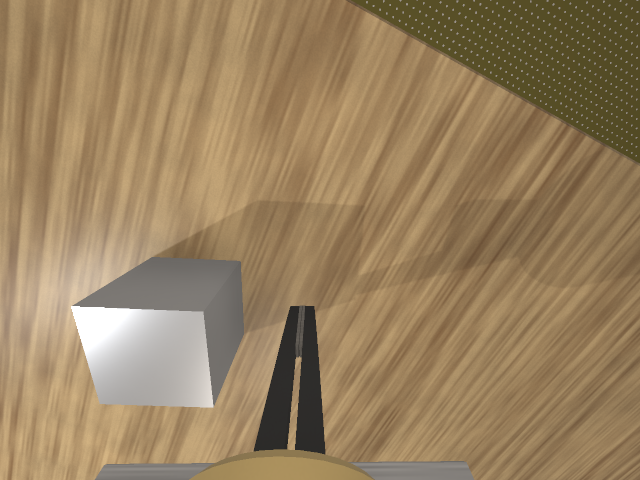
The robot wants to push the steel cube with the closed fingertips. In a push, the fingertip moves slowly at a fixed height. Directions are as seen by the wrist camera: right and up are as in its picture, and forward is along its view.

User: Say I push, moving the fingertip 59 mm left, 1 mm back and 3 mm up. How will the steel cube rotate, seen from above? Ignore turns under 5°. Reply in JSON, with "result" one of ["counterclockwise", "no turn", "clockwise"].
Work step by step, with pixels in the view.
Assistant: The push goes from (302, 310) to (209, 306).
In the view, it goes mostly left.
The center of mass is at (179, 323). Projected to the push's height, it's at (193, 305).
The push's line passes through the center of mass.
Pushing left, through the center of mass, slides it with almost no turn.
Answer: {"result": "no turn"}

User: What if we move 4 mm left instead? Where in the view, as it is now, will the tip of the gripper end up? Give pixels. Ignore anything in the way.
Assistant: (296, 310)

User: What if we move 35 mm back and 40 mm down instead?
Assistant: (297, 409)

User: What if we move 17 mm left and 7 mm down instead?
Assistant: (276, 321)
